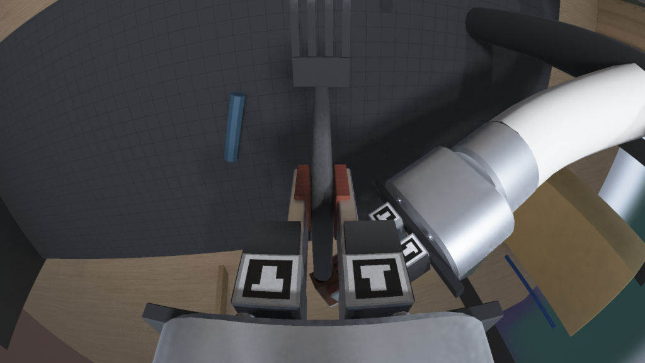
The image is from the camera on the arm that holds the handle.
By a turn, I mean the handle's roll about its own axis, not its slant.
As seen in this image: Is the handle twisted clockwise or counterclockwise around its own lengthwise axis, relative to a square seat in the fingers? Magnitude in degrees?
Clockwise, 5°
